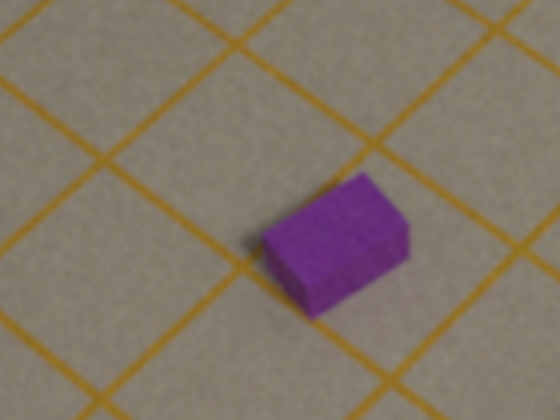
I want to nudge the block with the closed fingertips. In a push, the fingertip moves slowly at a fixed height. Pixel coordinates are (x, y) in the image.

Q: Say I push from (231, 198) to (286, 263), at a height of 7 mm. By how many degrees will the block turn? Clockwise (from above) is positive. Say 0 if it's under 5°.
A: -34
